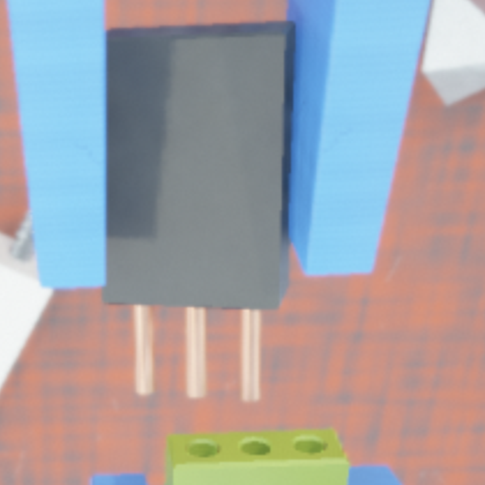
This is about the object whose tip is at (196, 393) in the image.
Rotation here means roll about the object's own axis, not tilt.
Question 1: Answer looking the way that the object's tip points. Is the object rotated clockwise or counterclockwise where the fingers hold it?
clockwise

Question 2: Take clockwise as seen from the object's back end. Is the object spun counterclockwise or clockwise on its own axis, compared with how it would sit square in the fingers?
clockwise
